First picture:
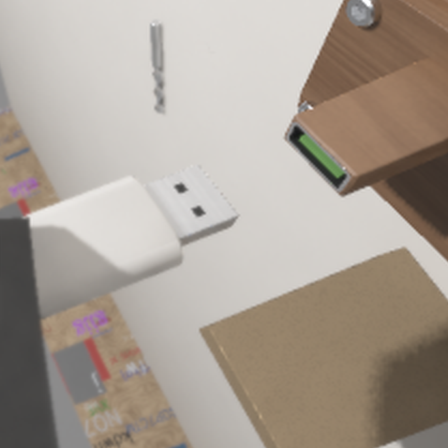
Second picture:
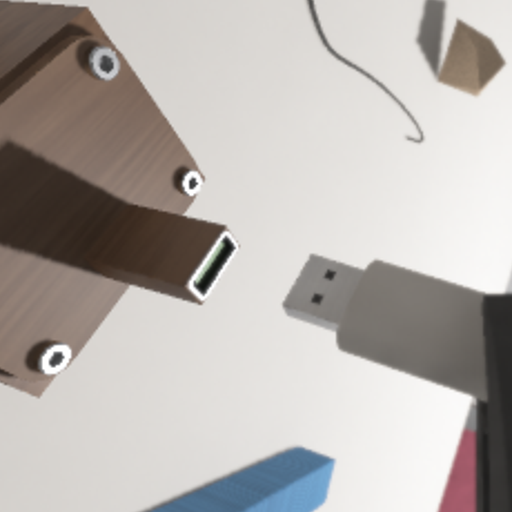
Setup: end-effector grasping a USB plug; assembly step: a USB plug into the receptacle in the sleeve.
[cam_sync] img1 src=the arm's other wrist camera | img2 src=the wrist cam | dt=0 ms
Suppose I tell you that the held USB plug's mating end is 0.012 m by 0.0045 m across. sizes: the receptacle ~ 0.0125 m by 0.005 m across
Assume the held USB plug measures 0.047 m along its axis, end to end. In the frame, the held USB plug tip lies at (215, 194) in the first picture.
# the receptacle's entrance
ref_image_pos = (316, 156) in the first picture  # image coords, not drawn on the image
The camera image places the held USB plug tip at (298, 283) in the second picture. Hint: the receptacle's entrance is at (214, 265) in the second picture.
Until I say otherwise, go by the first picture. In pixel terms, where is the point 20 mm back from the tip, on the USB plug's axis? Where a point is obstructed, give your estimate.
(114, 233)
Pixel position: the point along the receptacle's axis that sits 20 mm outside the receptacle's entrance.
(211, 200)
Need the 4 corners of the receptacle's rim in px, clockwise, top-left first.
(295, 123), (348, 175), (337, 189), (288, 139)
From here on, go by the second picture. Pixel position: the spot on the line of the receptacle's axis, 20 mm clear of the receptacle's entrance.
(301, 287)
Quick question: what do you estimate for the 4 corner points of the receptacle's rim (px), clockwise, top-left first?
(225, 233), (236, 247), (203, 297), (190, 284)
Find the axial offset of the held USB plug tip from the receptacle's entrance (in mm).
19.0
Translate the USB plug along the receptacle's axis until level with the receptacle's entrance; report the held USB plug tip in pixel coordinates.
(217, 263)
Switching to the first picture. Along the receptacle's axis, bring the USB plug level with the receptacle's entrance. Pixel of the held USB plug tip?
(314, 152)
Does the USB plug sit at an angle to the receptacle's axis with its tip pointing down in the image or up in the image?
down
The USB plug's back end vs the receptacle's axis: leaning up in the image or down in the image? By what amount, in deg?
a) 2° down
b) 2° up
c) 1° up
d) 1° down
b
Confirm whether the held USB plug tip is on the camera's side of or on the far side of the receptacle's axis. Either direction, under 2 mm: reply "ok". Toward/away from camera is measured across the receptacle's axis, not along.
ok
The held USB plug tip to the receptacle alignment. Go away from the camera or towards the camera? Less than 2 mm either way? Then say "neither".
neither
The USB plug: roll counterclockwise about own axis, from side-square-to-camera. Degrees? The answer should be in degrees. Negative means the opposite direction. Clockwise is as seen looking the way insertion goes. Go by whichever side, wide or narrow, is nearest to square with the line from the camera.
22
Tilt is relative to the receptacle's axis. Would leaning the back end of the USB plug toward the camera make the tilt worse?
Yes
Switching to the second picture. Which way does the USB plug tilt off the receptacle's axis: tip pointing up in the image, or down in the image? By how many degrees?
3° up
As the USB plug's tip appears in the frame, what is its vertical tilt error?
Tip tilted up
